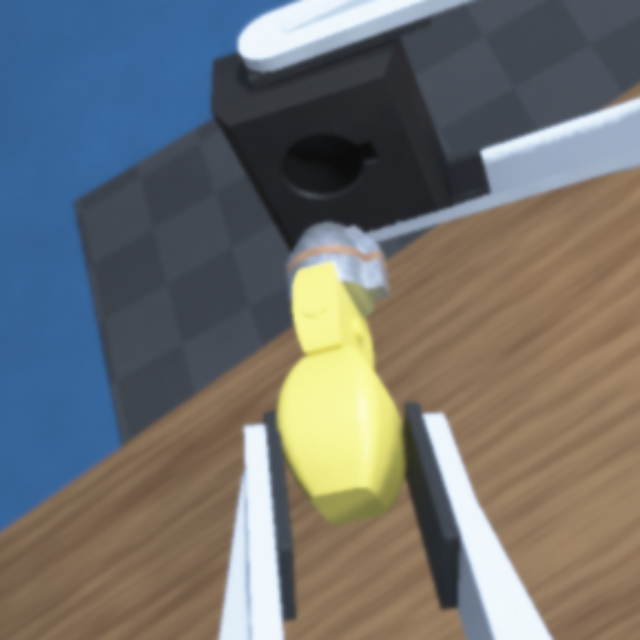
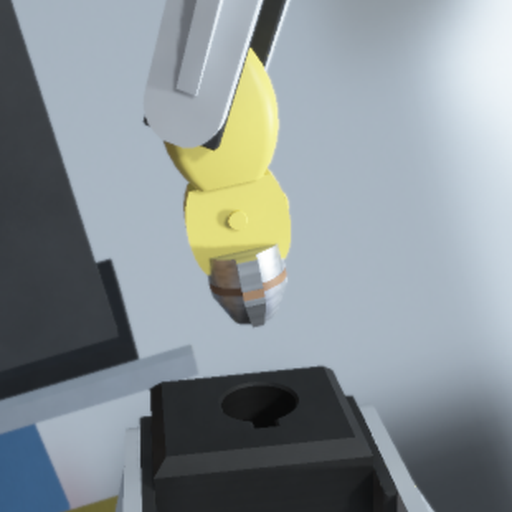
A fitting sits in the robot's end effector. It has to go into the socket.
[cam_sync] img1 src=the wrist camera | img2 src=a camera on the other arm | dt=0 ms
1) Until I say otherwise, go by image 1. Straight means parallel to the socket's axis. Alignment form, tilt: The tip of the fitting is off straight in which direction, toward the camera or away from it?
The tip is off straight by 7° toward the camera.
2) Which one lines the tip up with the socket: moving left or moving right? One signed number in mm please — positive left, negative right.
0
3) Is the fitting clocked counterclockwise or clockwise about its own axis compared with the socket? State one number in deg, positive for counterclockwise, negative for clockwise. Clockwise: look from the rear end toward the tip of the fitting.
0
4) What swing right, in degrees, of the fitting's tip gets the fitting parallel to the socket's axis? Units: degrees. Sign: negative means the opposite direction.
+2
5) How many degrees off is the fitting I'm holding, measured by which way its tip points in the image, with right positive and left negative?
-2°
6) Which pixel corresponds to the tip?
(326, 237)
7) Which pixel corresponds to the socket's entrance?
(322, 167)
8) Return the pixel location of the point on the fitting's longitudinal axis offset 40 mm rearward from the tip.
(345, 464)
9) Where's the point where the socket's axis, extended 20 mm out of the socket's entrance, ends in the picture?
(327, 252)
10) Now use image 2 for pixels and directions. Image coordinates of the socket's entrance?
(258, 400)
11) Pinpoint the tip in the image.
(254, 314)
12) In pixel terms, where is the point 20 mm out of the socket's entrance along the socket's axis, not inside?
(252, 299)
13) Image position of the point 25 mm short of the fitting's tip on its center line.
(227, 175)
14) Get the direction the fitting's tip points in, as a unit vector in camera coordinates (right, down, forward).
[0.20, 0.90, 0.40]
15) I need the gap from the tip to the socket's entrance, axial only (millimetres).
17 mm
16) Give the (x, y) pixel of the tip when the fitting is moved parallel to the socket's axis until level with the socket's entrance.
(259, 400)
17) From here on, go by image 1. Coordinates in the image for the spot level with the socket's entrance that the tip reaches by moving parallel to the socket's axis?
(322, 166)
